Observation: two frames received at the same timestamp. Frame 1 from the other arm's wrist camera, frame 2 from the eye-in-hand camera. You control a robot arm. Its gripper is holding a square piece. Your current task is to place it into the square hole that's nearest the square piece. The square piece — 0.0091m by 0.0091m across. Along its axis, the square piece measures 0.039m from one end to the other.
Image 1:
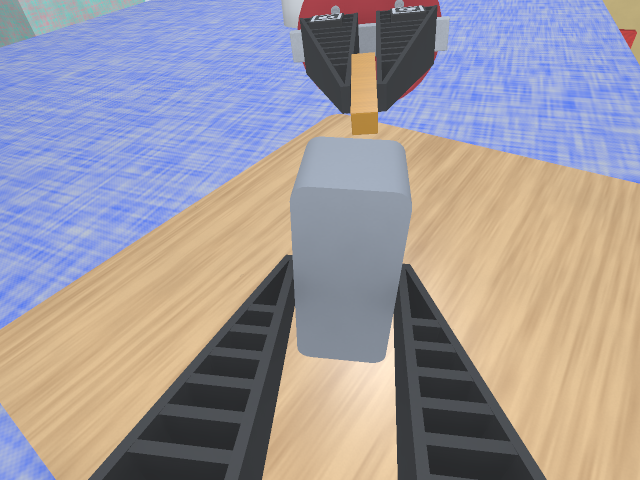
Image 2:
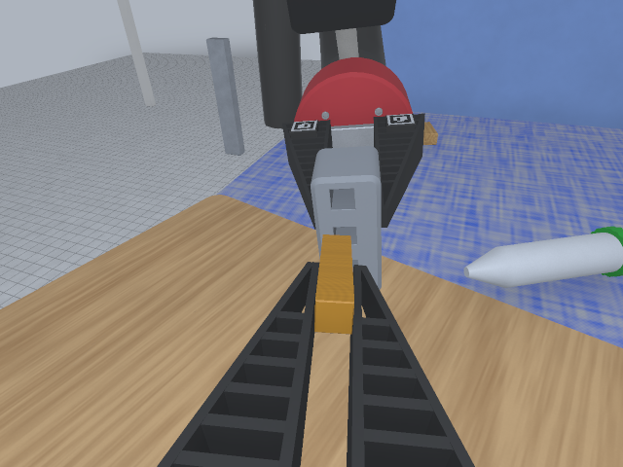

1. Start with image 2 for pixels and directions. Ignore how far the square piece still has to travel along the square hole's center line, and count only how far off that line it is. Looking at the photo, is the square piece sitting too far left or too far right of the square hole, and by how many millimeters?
Too far left, 0.9 mm
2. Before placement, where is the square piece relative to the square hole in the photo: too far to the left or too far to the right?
It's too far to the left.
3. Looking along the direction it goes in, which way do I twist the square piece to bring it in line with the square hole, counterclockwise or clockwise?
Twist it 6.3° counterclockwise.
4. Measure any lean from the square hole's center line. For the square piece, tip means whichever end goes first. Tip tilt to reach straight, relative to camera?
14.5° toward the camera.
